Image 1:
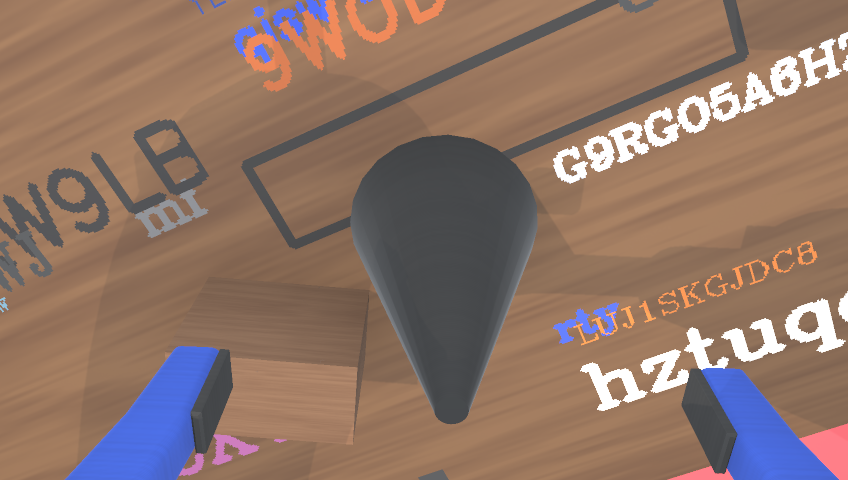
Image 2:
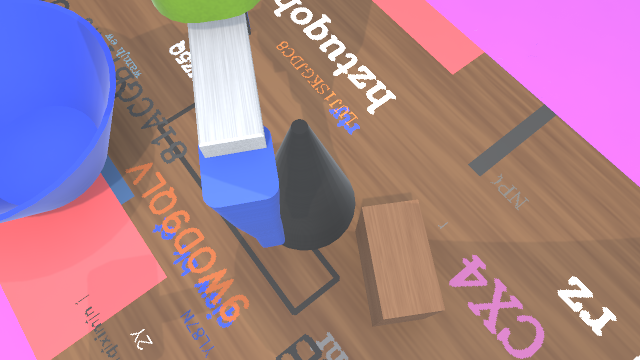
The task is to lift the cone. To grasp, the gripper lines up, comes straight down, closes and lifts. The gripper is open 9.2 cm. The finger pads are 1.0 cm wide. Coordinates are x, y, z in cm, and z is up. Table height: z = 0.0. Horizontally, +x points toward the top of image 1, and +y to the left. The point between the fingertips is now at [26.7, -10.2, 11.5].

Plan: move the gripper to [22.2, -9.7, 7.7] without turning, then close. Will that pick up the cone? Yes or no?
No
